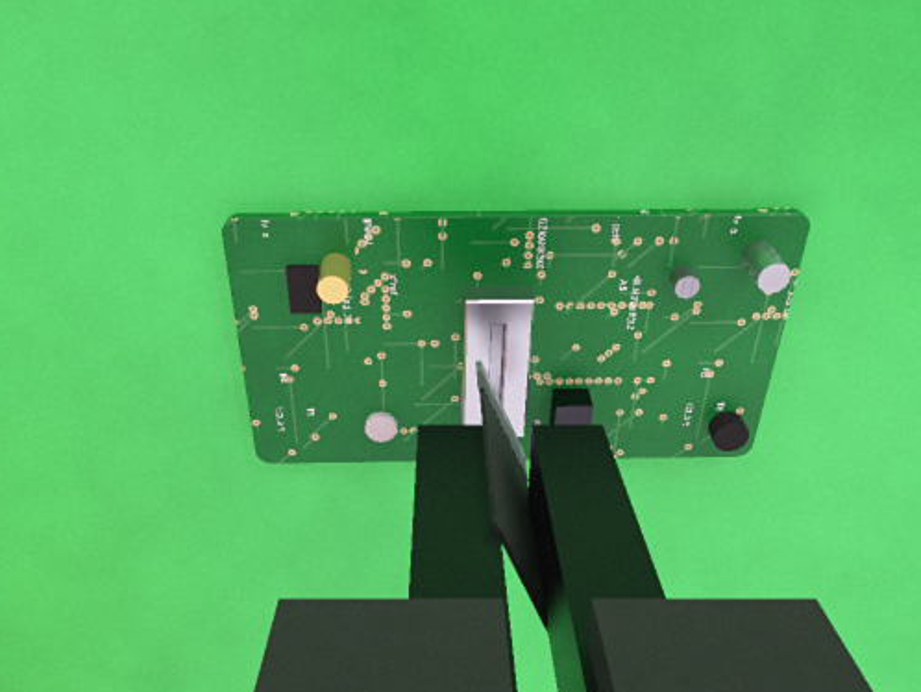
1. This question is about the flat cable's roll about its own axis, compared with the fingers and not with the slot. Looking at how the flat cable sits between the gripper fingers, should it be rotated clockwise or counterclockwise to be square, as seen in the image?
Clockwise

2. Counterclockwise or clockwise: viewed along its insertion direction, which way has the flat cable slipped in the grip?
It has slipped counterclockwise in the grip.

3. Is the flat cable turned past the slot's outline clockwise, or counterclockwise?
counterclockwise

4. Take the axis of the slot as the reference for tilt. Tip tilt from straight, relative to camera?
9° away from the camera.
